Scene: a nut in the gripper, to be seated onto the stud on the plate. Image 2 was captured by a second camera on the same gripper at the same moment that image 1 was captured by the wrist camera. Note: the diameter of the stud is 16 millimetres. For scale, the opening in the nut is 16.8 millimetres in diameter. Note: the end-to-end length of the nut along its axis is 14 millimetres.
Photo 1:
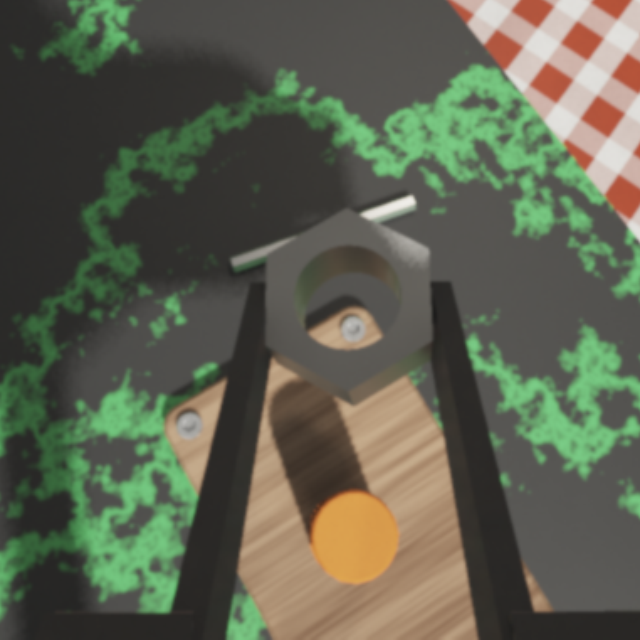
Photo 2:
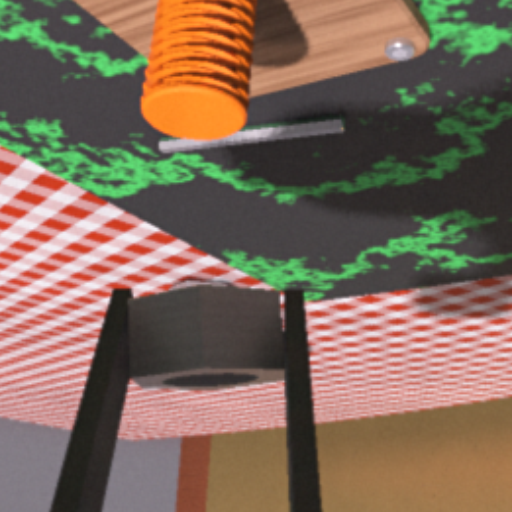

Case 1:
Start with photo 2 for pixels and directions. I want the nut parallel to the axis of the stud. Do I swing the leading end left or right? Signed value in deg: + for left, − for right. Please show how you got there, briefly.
Leading end at (206, 304)
10 mm back along its center line: (209, 359)
If it were straight, that would be at (201, 359)
The difference has a component of 7.9 px right
At about 5.79 px/mm, that's 7.9 / 5.79 = 1.4 mm
Its back end leans asin(1.4 / 10) = 8° that way, so its leading end points left
=> -8

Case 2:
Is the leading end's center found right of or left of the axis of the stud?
Right

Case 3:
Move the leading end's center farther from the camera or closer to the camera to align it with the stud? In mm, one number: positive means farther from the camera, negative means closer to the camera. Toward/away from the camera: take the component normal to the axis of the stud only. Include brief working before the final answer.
Leading end at (206, 304), stud at (193, 117)
Gap along the axis ≈ 18.0 mm
Pushed straight on, it lands at (215, 210)
Its miss has a component of 89.2 px farther from the camera
Scale that way ≈ 2.57 px/mm
Offset = 89.2 / 2.57 = 34.7 mm
=> -34.7

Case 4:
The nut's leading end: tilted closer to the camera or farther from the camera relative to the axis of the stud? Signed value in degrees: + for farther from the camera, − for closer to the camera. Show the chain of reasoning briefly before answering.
Leading end at (206, 304)
10 mm back along its center line: (209, 359)
If it were straight, that would be at (201, 359)
The difference has a component of 0.5 px farther from the camera
At about 1.16 px/mm, that's 0.5 / 1.16 = 0.4 mm
Its back end leans asin(0.4 / 10) = 2° that way, so its leading end points closer to the camera
=> -2
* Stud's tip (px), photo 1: (355, 536)
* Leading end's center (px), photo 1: (353, 319)
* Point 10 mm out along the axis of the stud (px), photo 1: (359, 537)
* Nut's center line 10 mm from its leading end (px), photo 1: (349, 302)
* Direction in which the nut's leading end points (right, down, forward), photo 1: [0.07, 0.36, 0.93]
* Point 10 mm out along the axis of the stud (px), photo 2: (186, 179)
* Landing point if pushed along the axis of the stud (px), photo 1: (347, 340)

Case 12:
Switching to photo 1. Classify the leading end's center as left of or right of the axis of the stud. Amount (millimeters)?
1.4 mm left

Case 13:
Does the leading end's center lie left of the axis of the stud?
Yes

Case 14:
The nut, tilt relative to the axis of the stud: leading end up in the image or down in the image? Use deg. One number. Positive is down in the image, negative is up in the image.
3

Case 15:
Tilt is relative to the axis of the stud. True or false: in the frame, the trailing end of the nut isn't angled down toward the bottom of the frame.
True
